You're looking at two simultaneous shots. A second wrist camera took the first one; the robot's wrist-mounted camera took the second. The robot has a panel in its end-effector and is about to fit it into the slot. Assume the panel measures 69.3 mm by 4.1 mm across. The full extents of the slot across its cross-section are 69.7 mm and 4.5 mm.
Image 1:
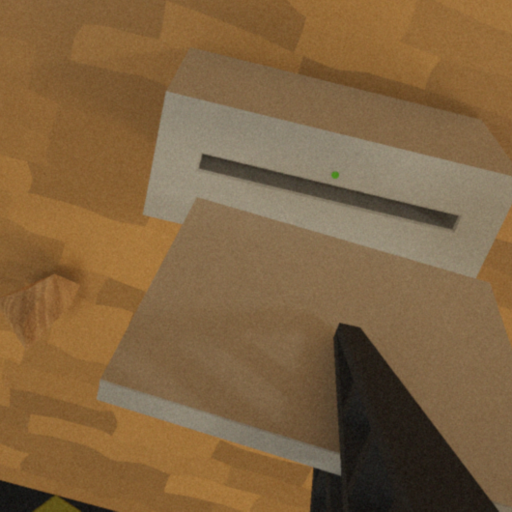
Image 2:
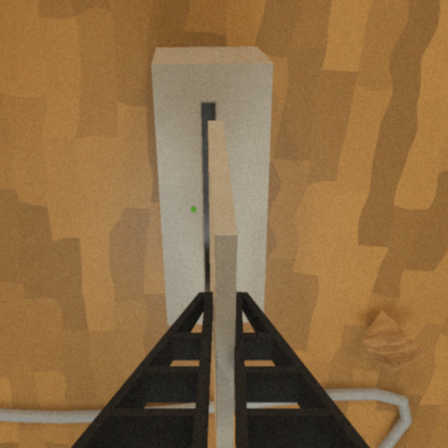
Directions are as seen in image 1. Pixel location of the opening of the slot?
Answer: [328, 193]

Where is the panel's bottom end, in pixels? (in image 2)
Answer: [216, 232]

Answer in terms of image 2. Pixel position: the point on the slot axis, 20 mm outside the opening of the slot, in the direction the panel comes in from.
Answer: [212, 232]

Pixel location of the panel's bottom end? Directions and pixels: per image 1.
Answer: [339, 246]

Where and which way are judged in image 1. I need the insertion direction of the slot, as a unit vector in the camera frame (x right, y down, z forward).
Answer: [0.07, -0.44, 0.90]

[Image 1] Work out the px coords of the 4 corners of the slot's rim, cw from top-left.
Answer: [201, 154], [459, 216], [452, 230], [198, 169]

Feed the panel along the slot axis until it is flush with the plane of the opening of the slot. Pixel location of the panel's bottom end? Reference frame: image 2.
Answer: [212, 204]

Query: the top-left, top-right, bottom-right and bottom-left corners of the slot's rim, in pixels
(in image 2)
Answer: [201, 103], [215, 103], [217, 296], [205, 296]

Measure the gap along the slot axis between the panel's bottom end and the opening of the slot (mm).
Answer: 23.5

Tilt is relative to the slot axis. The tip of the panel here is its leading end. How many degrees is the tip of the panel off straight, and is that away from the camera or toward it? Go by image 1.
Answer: 3°, away from the camera

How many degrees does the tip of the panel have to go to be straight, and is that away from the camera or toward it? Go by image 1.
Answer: 3°, toward the camera

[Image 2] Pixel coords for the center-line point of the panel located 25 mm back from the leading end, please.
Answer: [219, 279]

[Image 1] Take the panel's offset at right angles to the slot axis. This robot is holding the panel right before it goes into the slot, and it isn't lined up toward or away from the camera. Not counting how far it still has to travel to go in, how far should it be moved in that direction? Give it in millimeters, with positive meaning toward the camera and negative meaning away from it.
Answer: +1.3 mm

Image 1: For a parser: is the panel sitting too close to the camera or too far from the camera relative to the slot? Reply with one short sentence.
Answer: It is too far from the camera.

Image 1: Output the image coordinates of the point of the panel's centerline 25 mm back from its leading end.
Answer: [335, 310]

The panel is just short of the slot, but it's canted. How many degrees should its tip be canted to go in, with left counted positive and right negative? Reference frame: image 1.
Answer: +5°

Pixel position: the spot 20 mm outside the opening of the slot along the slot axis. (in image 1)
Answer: [333, 233]

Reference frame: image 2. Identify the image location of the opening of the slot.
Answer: [210, 208]

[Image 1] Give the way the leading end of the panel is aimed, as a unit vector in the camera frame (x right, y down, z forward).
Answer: [0.16, -0.39, 0.91]

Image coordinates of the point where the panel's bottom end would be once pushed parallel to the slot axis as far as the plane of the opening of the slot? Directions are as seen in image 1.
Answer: [333, 197]
